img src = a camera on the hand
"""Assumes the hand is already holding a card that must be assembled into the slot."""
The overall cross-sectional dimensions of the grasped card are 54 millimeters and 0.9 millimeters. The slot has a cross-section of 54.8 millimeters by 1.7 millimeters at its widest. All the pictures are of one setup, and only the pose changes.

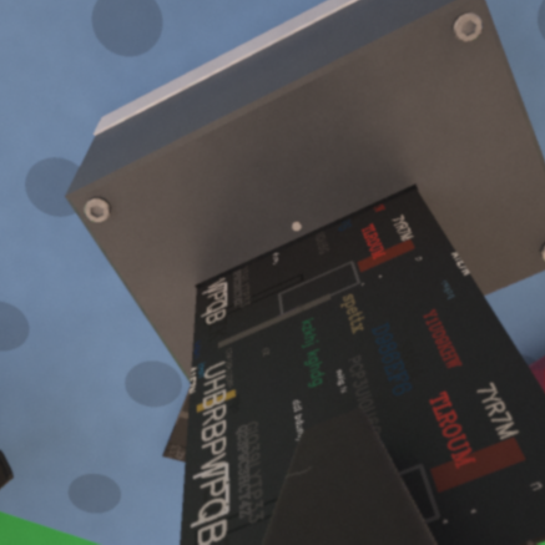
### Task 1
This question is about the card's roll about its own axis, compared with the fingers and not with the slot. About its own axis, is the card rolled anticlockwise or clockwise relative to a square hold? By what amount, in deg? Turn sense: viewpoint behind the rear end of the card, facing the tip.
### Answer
0°

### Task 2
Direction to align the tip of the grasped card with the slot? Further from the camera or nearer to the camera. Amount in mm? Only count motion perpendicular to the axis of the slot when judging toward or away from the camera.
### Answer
0.0 mm

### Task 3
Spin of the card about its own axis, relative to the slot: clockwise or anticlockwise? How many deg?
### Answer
0°

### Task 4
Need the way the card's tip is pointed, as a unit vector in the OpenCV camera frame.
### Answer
[-0.01, -0.39, 0.92]

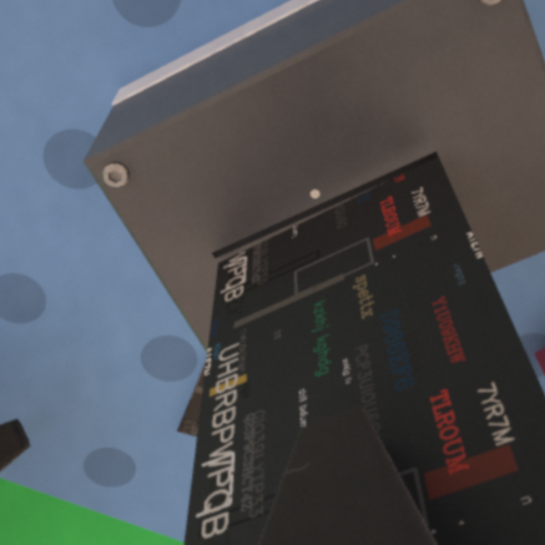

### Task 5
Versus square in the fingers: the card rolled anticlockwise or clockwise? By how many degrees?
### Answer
4° anticlockwise

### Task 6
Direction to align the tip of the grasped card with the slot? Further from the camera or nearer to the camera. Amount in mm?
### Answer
0.1 mm further

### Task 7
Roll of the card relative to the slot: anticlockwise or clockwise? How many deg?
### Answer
4° anticlockwise

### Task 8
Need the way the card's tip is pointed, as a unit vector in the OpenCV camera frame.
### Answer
[0.05, -0.48, 0.87]

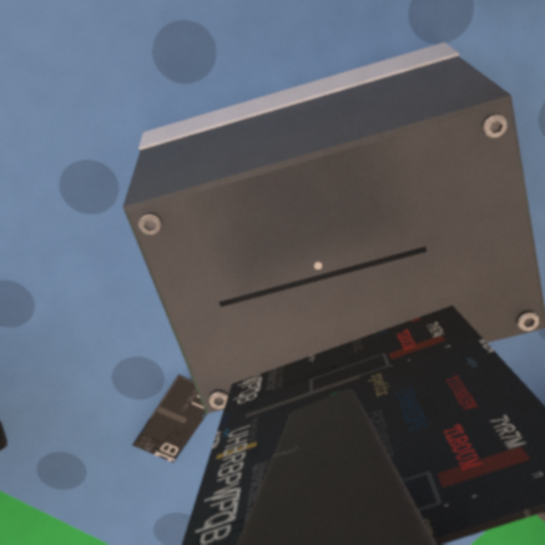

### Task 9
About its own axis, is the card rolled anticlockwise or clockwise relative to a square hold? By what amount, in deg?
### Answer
6° clockwise

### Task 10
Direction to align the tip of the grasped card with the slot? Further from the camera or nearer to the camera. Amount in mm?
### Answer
5.5 mm nearer

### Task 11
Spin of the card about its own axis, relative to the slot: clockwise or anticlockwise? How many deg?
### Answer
5° anticlockwise

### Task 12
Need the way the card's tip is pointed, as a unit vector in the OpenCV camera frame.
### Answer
[0.10, -0.06, 0.99]

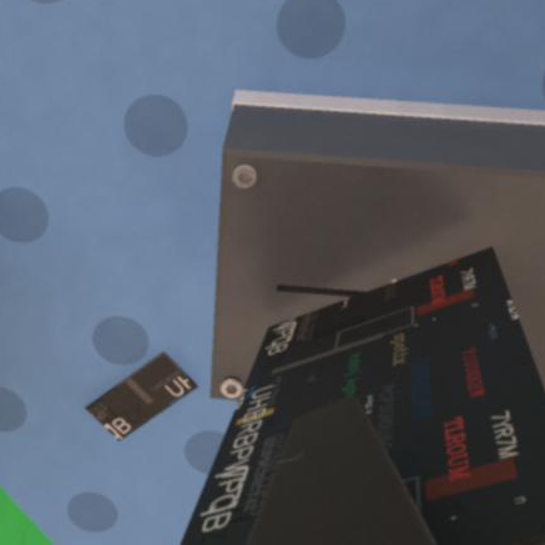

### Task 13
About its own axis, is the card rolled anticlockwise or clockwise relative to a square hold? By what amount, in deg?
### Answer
1° anticlockwise

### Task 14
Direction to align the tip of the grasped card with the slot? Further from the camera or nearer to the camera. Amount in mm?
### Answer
6.5 mm further

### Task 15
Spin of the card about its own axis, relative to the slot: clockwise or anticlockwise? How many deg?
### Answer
30° anticlockwise

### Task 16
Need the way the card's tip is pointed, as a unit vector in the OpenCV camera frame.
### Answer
[0.22, -0.25, 0.94]

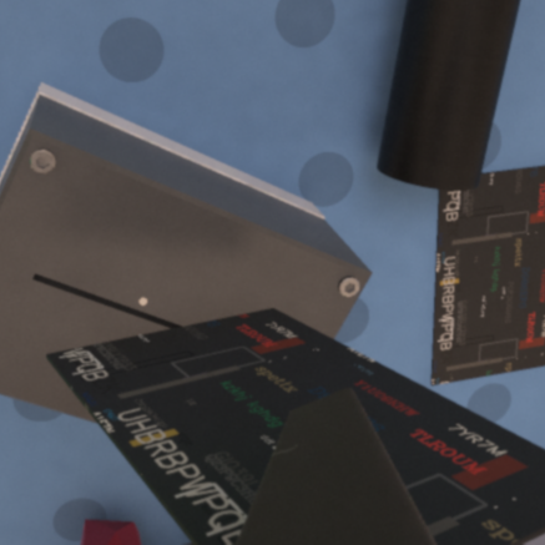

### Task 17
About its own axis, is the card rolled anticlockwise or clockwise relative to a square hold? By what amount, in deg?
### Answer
30° clockwise

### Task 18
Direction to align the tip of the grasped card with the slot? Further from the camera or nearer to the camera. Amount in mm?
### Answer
7.9 mm further

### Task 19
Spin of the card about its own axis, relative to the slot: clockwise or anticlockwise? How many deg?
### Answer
25° anticlockwise

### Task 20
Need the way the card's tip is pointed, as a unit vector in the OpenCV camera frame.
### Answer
[-0.49, -0.14, 0.86]

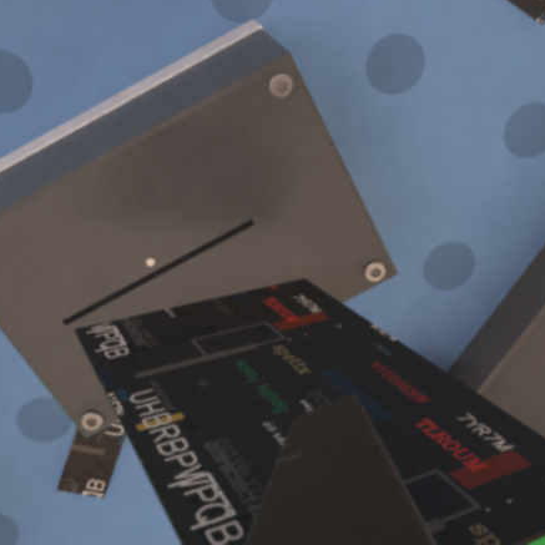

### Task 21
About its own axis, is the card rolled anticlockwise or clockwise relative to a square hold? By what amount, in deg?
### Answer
26° clockwise

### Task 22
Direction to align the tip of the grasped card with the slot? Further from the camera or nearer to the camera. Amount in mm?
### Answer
3.4 mm further

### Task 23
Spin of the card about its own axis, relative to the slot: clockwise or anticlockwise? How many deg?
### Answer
26° clockwise

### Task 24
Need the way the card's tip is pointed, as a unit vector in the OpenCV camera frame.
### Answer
[-0.39, -0.21, 0.90]
